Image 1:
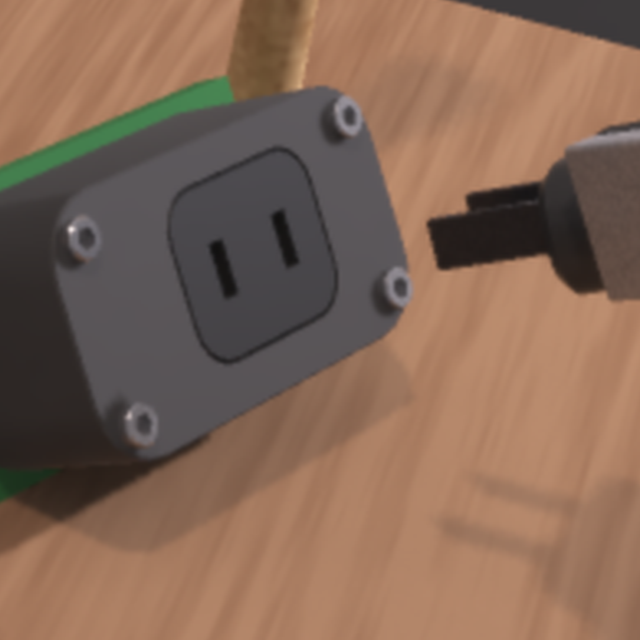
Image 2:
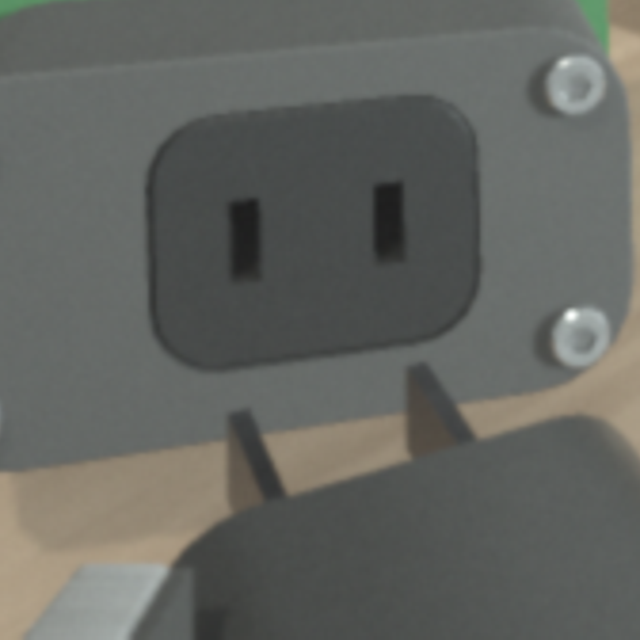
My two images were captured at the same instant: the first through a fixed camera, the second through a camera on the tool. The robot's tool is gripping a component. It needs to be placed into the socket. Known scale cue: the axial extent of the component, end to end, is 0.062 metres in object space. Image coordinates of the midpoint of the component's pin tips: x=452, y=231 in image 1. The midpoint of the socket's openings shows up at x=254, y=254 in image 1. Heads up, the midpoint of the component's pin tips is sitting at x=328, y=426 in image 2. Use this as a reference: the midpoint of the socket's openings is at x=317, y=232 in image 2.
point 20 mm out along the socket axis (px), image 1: x=373, y=237
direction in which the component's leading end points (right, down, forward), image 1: [-0.81, 0.16, 0.56]
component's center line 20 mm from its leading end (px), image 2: x=417, y=597
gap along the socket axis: 31.6 mm
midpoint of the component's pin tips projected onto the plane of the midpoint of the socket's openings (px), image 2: x=327, y=240
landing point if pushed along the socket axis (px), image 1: x=260, y=258
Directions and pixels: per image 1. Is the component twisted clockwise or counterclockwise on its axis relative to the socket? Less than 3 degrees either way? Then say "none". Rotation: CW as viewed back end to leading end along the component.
none
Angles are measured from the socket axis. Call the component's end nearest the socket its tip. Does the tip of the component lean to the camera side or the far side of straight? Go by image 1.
It leans to the camera side, by 15°.
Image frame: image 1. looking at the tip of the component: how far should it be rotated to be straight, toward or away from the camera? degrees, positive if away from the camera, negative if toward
+15°
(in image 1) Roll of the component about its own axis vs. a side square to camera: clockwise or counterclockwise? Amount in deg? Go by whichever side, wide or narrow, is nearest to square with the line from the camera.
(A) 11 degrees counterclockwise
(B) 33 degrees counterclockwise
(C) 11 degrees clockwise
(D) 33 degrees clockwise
A
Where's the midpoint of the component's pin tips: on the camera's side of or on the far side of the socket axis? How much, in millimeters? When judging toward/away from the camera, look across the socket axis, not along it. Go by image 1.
far side, 1.0 mm
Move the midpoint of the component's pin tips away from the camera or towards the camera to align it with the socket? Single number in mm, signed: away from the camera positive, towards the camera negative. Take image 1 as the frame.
-1.0
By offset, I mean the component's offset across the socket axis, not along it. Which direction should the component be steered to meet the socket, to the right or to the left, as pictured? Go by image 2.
It should be steered to the left.
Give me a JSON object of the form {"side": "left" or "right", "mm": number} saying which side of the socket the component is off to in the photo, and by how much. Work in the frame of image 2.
{"side": "right", "mm": 0.9}
